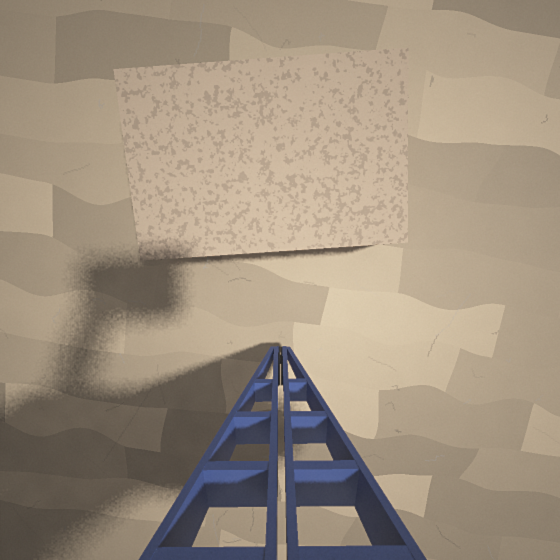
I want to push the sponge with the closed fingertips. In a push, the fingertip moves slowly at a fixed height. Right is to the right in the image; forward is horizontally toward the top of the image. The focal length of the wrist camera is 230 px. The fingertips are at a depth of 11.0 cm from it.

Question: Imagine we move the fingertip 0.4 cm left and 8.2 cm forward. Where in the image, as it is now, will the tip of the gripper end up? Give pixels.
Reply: (271, 170)

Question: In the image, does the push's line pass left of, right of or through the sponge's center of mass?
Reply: Through it

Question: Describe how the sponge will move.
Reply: It slides along with almost no turn.
